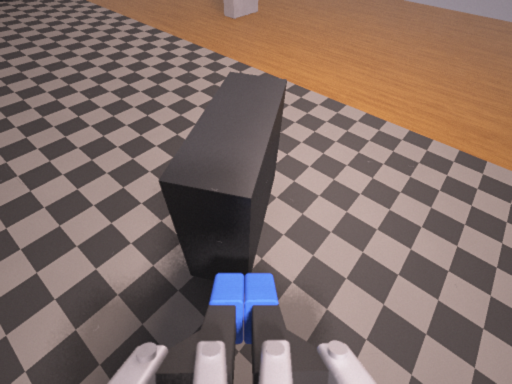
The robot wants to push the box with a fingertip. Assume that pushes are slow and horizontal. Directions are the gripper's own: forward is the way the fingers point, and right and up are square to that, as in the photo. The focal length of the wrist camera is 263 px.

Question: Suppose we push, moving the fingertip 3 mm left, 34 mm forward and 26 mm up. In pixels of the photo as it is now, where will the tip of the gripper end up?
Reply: [239, 207]

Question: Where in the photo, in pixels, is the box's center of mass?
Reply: [238, 178]

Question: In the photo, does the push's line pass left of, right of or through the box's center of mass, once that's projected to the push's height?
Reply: Through it

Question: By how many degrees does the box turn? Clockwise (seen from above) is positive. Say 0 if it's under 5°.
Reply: 0
